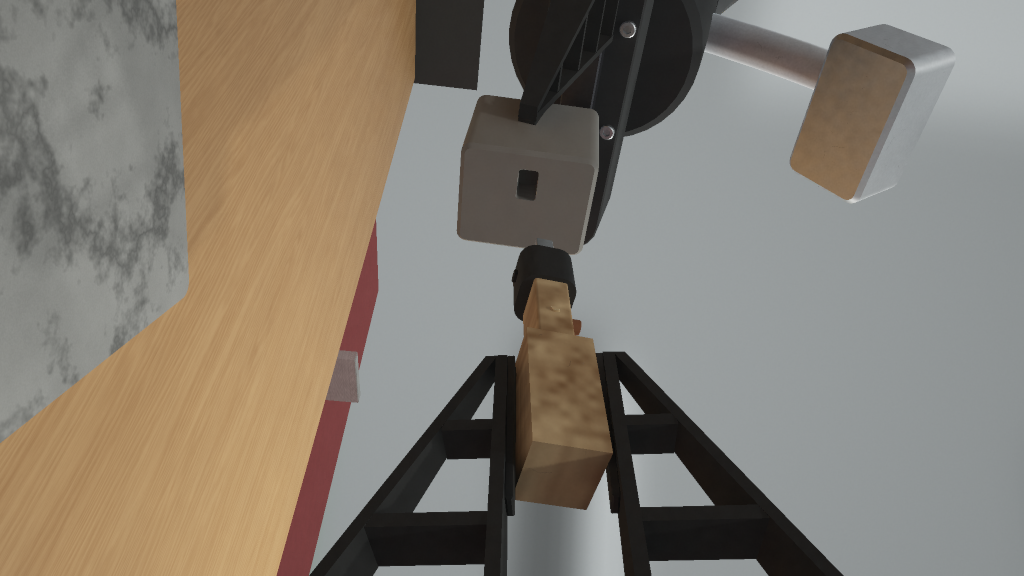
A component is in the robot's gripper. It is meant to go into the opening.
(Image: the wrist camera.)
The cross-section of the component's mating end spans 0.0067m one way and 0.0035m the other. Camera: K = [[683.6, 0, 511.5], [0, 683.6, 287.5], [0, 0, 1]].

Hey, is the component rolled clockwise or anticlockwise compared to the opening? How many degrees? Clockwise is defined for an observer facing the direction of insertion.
Clockwise, 8°
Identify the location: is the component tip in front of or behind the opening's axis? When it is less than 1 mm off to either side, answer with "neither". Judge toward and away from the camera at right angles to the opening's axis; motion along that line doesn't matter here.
Behind
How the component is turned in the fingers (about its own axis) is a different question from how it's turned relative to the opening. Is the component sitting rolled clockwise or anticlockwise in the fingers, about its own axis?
Clockwise
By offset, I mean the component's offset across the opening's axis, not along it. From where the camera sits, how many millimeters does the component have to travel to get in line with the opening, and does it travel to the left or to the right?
5 mm, to the left
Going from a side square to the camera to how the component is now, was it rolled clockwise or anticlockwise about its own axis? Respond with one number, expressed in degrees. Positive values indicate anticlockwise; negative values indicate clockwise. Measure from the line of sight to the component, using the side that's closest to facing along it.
-19
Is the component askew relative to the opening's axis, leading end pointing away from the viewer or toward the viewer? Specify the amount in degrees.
Away, 5°
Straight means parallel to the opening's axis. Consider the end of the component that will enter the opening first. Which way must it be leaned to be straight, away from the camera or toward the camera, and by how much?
Toward the camera, 5°
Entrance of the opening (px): [527, 185]
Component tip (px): [540, 252]
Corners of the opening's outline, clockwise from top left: [519, 169], [538, 171], [534, 201], [515, 198]
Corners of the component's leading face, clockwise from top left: [536, 236], [552, 240], [544, 267], [528, 263]
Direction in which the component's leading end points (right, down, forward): [-0.01, -0.57, 0.82]
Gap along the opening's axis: 20 mm
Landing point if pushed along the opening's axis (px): [546, 201]
